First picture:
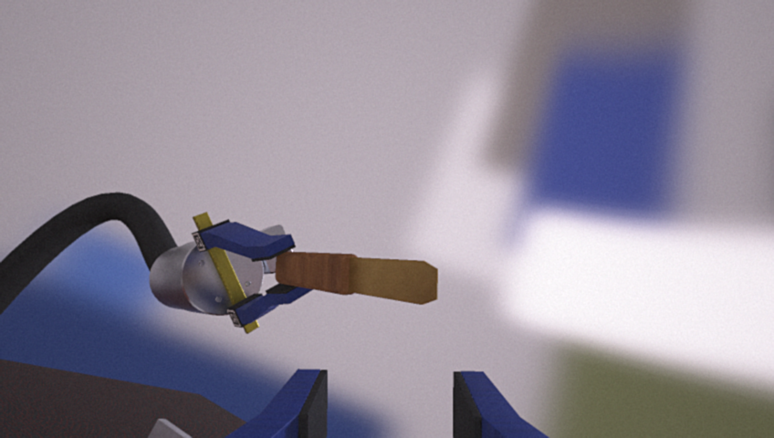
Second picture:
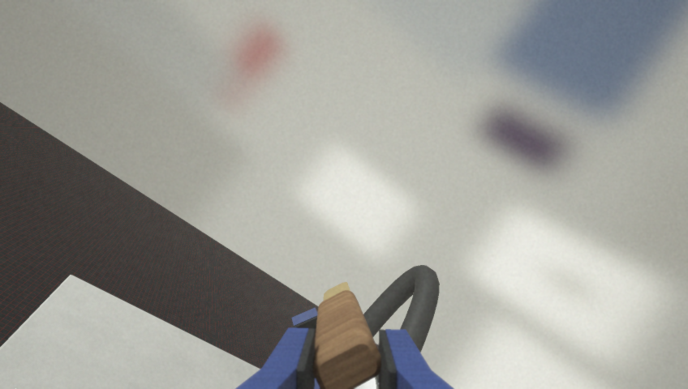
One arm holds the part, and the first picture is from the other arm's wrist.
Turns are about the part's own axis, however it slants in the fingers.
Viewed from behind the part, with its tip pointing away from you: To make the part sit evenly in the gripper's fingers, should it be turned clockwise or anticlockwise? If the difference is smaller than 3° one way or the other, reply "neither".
Clockwise
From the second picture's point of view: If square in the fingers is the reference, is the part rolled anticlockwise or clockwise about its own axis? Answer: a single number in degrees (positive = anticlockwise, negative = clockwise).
27
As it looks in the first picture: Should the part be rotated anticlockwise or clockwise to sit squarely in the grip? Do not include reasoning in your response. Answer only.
Anticlockwise
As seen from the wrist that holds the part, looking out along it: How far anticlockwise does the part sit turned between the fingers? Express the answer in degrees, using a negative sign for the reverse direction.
27
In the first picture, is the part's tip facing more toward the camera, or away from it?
Toward
